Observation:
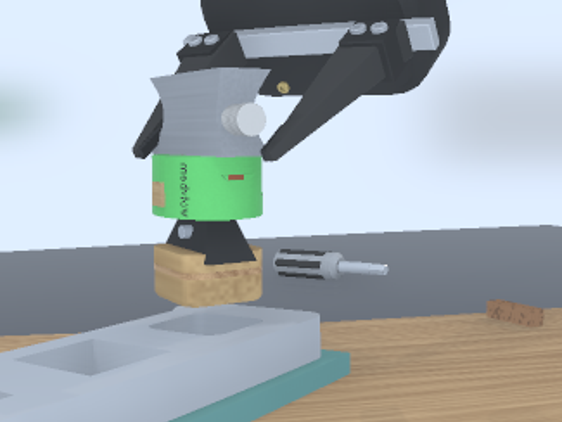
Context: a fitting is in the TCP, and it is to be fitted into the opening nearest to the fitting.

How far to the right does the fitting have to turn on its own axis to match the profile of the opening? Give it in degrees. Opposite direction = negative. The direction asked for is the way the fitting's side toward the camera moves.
+25.0
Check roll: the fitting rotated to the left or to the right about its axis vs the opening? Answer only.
Left
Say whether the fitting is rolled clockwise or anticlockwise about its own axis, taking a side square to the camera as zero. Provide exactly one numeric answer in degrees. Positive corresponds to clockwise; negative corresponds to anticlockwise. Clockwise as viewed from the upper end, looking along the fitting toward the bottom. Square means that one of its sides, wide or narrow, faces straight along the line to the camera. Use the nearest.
-27.2
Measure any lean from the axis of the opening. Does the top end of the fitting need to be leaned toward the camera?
No
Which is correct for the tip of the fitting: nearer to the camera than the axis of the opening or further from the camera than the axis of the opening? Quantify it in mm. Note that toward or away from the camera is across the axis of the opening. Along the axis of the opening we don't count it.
Hard to tell from this view: probably between 1.0 mm nearer and 12.0 mm further. I'd look again from closer, or from another side.
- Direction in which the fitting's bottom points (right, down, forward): [0.00, 0.99, 0.17]
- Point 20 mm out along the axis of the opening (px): (204, 263)
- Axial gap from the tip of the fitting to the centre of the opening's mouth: 8.8 mm
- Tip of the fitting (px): (207, 296)
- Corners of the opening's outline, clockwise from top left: (141, 327), (198, 312), (270, 319), (215, 336)
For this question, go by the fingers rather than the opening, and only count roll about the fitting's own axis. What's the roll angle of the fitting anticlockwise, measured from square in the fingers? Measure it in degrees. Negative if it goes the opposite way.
-25.0
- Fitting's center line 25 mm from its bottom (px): (206, 220)
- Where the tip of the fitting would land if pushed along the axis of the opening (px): (208, 322)
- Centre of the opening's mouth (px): (206, 323)
